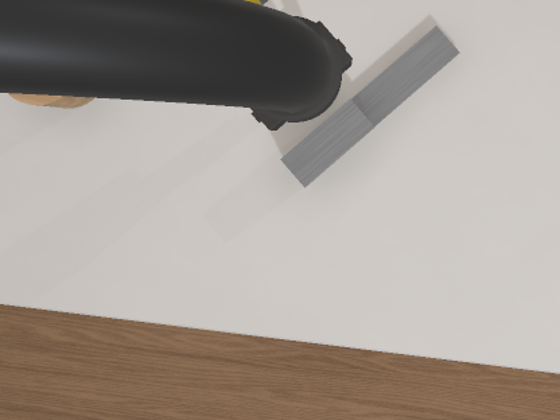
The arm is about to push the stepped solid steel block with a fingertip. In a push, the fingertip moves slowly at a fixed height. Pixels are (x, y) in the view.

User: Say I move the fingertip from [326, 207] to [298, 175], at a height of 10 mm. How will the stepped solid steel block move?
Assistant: It slides, and turns clockwise by about 15° (seen from above).
